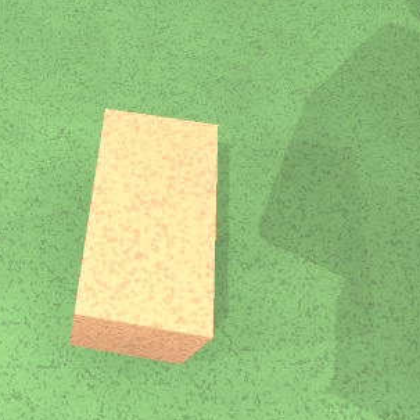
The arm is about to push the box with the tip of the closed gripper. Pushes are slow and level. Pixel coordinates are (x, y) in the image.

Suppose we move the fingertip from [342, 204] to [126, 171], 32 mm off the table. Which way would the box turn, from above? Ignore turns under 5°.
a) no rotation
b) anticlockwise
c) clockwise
b

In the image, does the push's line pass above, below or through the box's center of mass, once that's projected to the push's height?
Above it

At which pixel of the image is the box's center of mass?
[142, 235]
